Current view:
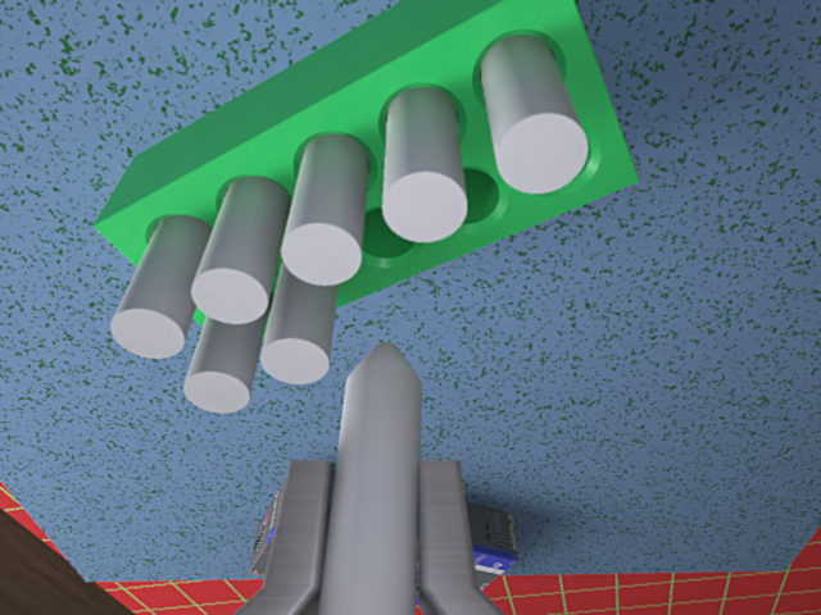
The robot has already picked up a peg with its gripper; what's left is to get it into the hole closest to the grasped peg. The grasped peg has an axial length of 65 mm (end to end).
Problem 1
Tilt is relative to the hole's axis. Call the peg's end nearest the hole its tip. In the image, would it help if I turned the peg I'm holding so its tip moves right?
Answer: No
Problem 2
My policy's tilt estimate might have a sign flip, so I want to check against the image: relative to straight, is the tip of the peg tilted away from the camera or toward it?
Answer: The tip is tilted toward the camera.
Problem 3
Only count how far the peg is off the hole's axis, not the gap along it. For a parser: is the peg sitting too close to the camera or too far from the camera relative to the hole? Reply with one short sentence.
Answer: It is too far from the camera.
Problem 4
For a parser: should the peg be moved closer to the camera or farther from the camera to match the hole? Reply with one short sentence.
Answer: It should be moved closer to the camera.
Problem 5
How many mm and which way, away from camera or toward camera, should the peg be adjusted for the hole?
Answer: 2.3 mm toward the camera.
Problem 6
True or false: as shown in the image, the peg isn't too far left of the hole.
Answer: True
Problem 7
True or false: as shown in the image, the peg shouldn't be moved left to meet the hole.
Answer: False
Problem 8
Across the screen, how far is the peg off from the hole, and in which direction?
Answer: 1.5 mm to the right
